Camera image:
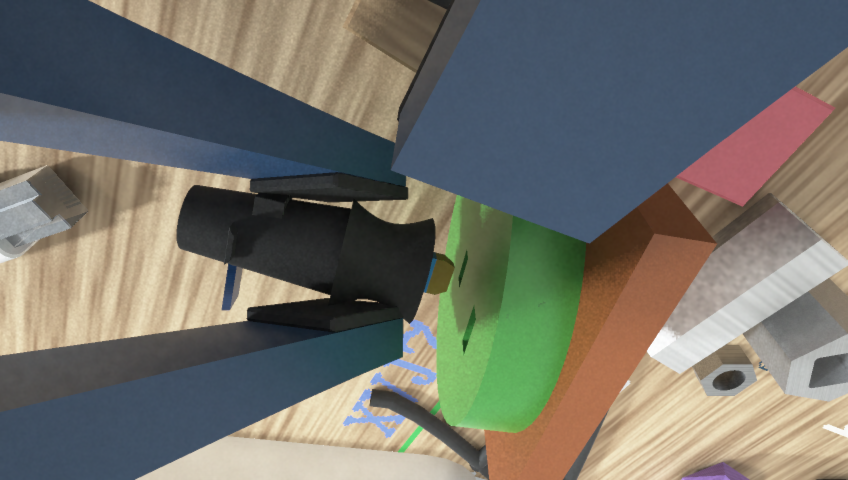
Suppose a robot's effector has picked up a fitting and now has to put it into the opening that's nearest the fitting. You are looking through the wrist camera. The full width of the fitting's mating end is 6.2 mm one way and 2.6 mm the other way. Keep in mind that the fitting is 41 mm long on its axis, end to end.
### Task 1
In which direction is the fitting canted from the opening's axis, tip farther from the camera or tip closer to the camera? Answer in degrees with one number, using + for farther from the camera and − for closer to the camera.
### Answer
4

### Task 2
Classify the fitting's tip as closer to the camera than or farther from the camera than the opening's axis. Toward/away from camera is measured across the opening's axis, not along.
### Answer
Closer

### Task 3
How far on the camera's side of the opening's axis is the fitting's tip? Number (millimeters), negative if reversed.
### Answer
3.2

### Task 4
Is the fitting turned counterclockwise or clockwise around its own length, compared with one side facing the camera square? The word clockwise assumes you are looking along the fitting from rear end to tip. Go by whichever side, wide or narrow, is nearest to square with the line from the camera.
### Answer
Clockwise

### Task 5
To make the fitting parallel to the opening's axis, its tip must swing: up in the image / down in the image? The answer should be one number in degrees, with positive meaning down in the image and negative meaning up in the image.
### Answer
-5

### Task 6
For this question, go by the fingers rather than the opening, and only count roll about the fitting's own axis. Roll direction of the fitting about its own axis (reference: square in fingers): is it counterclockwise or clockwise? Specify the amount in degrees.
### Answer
Clockwise, 24°

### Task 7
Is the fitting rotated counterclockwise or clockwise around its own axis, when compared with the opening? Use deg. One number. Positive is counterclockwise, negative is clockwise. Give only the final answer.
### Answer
13

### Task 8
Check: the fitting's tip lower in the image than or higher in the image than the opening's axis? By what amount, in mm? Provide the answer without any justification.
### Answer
Lower, 1.7 mm

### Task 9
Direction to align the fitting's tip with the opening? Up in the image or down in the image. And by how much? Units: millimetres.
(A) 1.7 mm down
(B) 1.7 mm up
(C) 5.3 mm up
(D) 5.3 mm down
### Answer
B

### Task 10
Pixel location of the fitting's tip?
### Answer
[450, 277]

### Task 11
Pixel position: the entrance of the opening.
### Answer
[463, 268]

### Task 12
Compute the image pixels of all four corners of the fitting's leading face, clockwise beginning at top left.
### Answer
[453, 262], [454, 267], [446, 291], [445, 286]

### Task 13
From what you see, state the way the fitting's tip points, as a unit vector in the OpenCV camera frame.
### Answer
[0.96, 0.23, 0.16]

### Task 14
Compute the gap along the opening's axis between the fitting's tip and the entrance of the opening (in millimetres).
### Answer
2.5 mm

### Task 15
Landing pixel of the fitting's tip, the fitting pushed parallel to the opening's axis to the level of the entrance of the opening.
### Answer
[465, 279]
